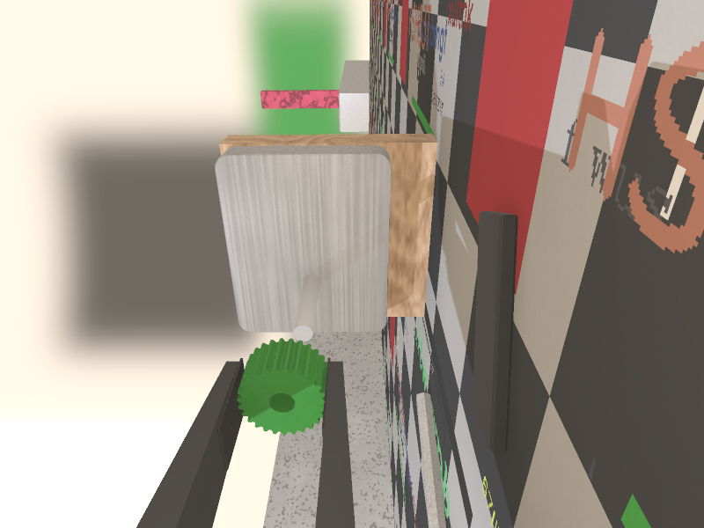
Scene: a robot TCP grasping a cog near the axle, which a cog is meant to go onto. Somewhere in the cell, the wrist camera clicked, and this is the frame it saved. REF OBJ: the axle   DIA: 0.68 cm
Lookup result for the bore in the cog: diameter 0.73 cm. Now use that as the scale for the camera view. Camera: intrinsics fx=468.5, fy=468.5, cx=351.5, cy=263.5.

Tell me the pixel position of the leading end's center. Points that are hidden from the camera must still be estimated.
x=288, y=371

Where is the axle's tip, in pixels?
x=302, y=333

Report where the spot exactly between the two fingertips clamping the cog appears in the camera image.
x=287, y=377

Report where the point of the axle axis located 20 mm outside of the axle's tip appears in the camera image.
x=296, y=373

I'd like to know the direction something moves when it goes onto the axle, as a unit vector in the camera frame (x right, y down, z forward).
[0.01, -0.48, 0.88]

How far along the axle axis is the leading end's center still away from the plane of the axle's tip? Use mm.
20.0 mm

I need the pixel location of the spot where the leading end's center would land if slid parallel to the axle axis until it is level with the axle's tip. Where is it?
x=295, y=331

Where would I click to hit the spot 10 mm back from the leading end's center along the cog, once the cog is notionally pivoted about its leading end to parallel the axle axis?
x=283, y=395

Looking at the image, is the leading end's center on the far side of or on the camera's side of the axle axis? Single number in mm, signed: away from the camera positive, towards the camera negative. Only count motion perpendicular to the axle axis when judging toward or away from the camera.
-0.3

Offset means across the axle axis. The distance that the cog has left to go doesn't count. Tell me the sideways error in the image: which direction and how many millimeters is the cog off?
Left, 2.5 mm

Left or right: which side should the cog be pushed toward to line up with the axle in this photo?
right
